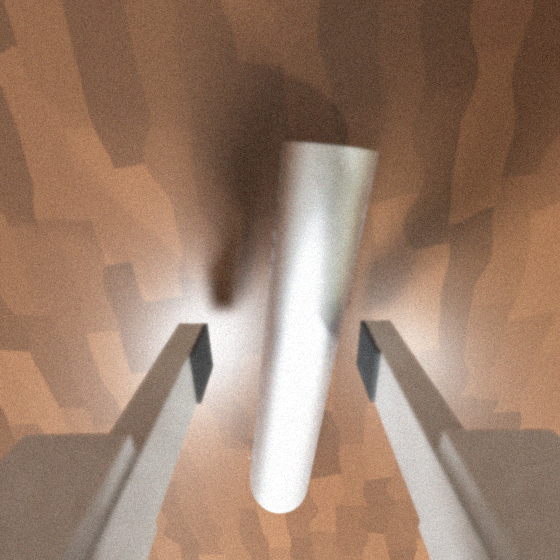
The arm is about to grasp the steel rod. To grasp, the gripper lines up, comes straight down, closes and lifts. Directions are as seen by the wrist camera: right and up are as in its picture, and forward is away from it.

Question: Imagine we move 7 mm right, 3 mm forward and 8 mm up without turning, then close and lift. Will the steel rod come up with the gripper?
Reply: Yes.

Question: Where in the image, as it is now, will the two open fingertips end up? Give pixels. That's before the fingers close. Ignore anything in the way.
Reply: (232, 320) and (375, 318)

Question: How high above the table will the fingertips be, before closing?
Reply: 12 mm

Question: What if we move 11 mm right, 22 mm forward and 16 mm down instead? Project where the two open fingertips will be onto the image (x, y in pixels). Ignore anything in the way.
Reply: (251, 372) and (370, 370)
